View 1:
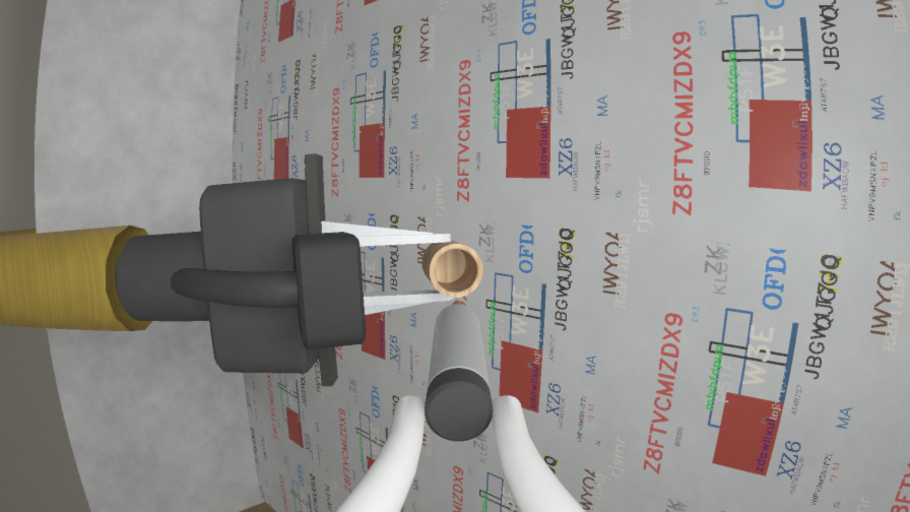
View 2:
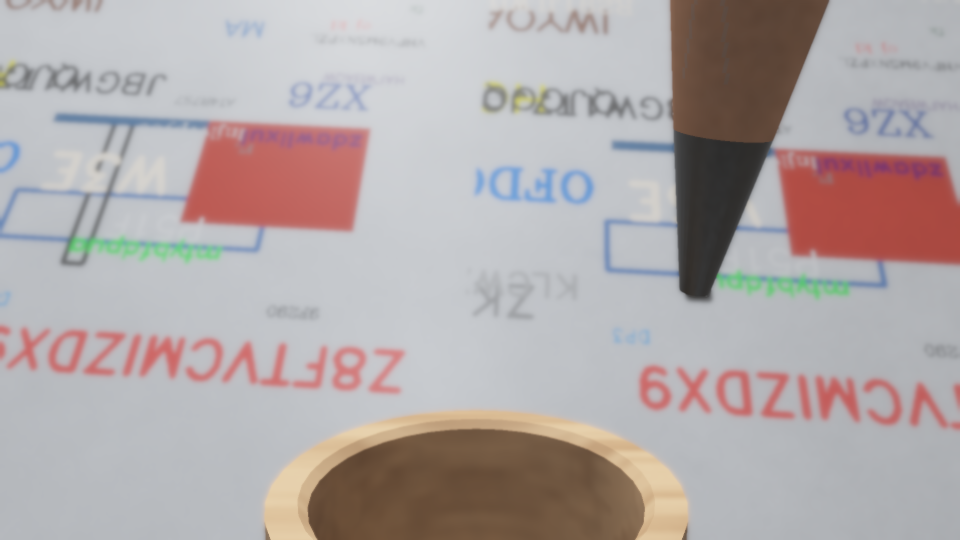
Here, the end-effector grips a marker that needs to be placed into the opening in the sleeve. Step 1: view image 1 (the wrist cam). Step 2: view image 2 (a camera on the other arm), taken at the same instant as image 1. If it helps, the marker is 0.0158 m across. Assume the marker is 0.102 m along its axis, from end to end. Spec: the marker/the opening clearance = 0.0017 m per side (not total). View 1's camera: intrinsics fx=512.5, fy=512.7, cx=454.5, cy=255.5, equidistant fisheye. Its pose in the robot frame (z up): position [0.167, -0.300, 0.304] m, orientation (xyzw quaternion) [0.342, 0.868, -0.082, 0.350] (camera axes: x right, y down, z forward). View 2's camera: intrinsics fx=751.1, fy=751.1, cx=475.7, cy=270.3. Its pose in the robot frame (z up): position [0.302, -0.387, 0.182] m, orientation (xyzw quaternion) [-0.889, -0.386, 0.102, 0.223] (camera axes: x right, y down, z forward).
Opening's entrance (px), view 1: (456, 270)
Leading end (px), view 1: (457, 301)
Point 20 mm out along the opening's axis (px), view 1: (464, 277)
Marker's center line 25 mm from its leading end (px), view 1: (457, 318)
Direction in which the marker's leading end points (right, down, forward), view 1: [0.00, -0.17, 0.99]
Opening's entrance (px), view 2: (476, 485)
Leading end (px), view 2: (694, 291)
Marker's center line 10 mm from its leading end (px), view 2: (729, 96)
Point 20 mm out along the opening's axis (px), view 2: (476, 135)
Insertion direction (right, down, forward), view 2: [0.00, 0.98, 0.19]
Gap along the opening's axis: 12.0 mm
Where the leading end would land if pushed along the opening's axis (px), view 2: (682, 503)
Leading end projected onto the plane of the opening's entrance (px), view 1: (452, 296)
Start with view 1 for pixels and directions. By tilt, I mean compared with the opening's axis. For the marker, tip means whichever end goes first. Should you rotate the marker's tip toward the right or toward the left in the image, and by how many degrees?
Toward the left, 9.2°
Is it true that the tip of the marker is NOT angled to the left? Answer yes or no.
yes
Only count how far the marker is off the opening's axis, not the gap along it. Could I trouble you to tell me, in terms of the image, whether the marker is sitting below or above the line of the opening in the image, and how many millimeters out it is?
Below, 11.5 mm
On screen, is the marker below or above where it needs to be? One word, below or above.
below
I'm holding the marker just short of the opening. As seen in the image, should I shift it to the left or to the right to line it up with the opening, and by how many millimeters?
To the right, 1.7 mm
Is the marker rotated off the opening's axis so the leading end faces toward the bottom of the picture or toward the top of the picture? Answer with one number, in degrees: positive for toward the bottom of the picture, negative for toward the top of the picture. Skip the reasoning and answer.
-4.2
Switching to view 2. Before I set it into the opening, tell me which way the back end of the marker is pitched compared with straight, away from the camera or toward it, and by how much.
Toward the camera by 8.7°
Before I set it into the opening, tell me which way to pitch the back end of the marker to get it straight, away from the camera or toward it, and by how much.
Away from the camera by 8.7°
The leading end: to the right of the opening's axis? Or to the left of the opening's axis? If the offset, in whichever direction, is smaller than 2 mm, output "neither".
Right
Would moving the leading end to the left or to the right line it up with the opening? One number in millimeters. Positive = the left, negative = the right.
11.6
